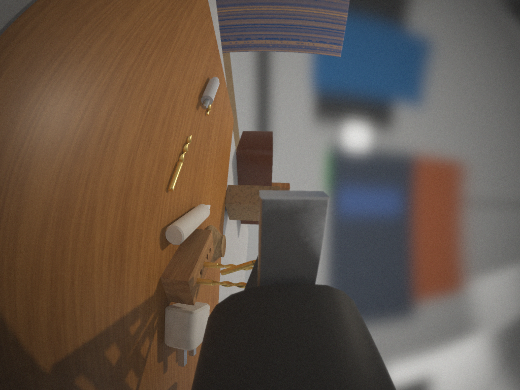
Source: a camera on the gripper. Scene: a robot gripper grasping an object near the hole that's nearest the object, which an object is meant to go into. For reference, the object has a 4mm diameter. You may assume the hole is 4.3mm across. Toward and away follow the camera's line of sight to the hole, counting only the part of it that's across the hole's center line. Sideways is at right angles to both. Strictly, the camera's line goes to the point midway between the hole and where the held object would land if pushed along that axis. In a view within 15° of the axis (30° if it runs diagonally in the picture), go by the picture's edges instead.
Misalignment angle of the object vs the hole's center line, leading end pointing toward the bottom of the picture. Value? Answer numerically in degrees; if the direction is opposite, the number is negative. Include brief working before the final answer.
Leading end at [221, 272]
20 mm back along its center line: [249, 264]
If it were straight, that would be at [250, 275]
The difference has a component of 10.4 px toward the top of the picture
At about 1.48 px/mm, that's 10.4 / 1.48 = 7.0 mm
Its back end leans asin(7.0 / 20) = 20° that way, so its leading end points toward the bottom of the picture
Answer: 20
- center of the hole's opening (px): [201, 272]
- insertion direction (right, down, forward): [-1.00, -0.03, 0.07]
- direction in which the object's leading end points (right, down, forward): [-0.94, 0.33, 0.03]
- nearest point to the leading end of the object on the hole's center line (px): [220, 274]
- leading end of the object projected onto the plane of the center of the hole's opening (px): [201, 271]
